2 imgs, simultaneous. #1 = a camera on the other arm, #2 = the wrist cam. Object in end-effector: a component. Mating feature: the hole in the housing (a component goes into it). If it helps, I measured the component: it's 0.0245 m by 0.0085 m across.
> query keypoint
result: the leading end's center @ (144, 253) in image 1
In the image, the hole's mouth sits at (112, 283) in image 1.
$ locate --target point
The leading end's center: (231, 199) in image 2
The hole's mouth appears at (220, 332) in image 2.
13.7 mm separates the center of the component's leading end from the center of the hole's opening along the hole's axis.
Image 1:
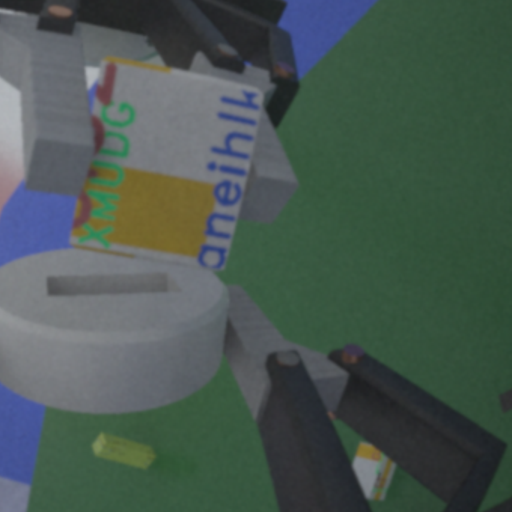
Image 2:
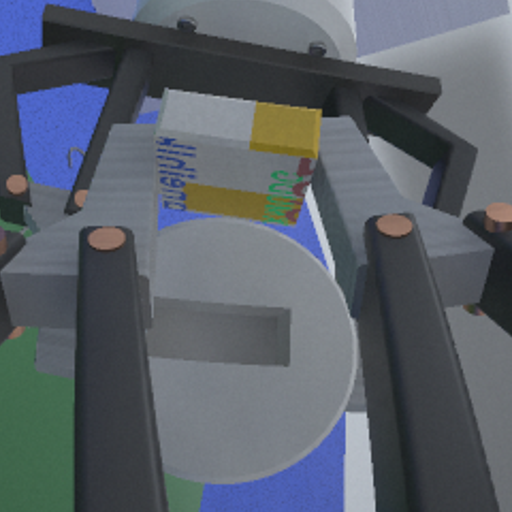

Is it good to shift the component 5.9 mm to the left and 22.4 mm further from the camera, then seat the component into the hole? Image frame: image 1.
Not yet. Tilt the component's rear end 10° to the left, pivoting on its leading end. Roll it 6° anticlockwise, as seen from its rear end. Then make that move, and slide it straight in.

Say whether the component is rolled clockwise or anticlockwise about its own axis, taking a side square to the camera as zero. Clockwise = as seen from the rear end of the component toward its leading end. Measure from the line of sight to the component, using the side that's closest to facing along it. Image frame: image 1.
Anticlockwise

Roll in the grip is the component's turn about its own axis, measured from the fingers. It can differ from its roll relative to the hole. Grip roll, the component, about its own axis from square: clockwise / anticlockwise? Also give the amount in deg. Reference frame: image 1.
12° clockwise

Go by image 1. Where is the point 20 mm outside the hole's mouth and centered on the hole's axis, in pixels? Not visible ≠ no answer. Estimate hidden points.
(113, 191)

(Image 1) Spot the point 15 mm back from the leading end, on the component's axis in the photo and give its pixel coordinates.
(164, 162)

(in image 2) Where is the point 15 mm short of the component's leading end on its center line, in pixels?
(235, 163)

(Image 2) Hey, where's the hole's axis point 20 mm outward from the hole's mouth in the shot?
(243, 314)

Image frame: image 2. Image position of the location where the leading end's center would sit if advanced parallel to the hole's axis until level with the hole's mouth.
(217, 222)

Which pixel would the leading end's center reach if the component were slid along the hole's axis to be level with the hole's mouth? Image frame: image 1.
(141, 330)

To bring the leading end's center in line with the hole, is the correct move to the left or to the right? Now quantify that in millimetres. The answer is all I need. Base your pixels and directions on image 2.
0.1 mm right
